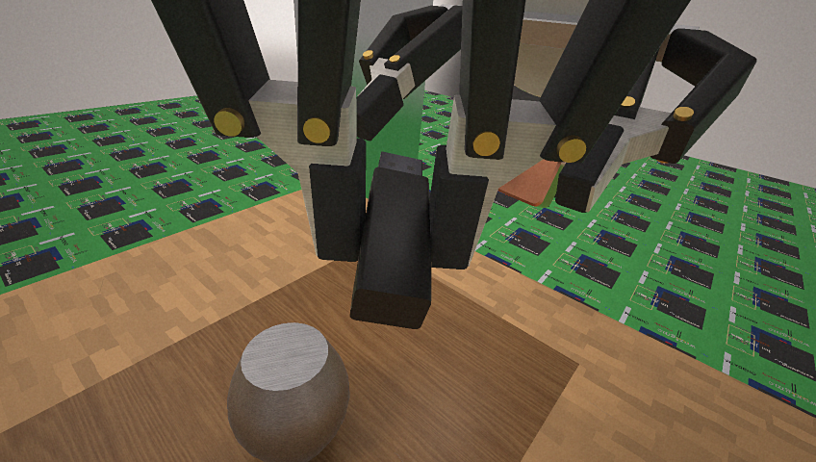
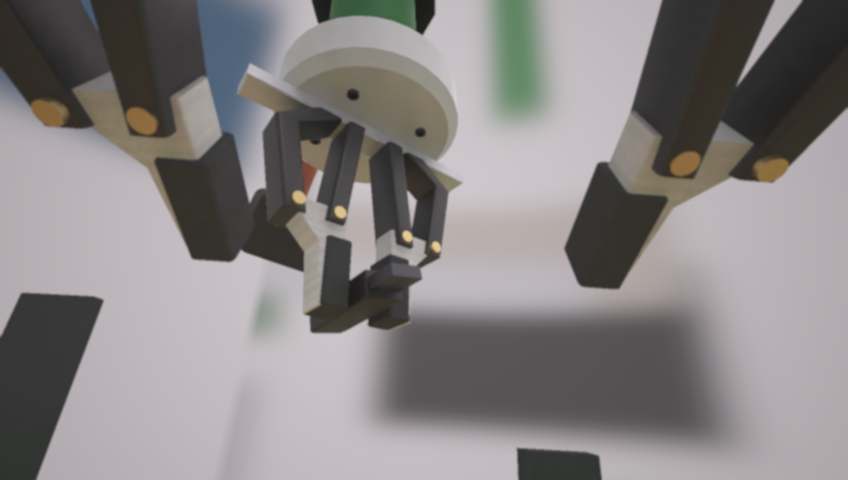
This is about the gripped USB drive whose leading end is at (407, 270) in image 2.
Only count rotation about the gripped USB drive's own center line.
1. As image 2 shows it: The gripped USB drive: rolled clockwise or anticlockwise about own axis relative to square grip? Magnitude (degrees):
Anticlockwise, 9°
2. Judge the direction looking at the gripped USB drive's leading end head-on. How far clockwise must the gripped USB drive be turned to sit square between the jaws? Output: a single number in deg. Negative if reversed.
9
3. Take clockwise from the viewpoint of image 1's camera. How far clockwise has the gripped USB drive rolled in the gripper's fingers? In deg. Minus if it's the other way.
9
